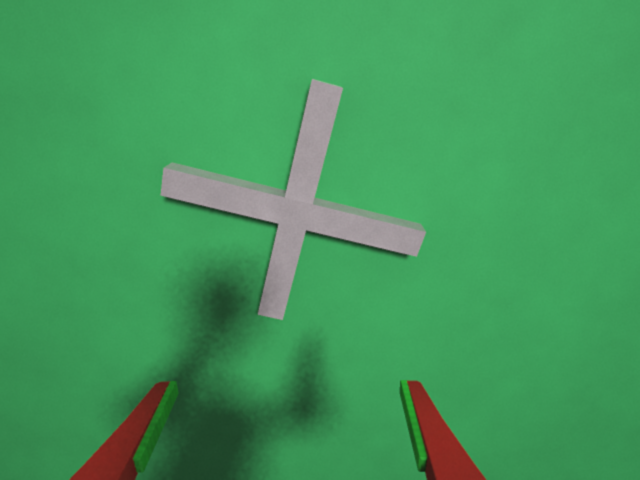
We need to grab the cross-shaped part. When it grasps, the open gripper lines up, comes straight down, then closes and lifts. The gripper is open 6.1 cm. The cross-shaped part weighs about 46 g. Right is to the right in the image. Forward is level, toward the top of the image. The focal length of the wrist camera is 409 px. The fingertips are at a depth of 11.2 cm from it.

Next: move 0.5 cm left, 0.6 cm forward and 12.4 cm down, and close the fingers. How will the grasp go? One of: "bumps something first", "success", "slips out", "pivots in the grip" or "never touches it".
bumps something first

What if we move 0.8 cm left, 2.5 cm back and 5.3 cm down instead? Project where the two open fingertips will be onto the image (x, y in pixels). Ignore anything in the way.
(207, 342) and (352, 341)

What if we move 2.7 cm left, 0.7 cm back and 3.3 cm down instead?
(134, 334) and (305, 333)

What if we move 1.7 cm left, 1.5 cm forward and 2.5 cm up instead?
(45, 418) and (342, 417)

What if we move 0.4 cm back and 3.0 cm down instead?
(207, 332) and (383, 331)
